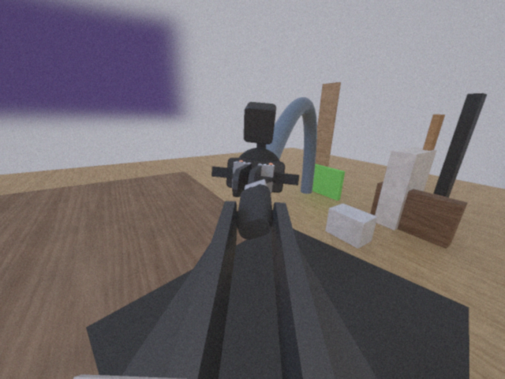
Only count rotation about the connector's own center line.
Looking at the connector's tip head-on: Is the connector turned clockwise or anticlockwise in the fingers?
clockwise

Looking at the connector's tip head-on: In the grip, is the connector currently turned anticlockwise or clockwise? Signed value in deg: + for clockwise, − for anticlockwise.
+21

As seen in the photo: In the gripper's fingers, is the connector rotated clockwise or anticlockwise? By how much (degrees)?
21 deg anticlockwise
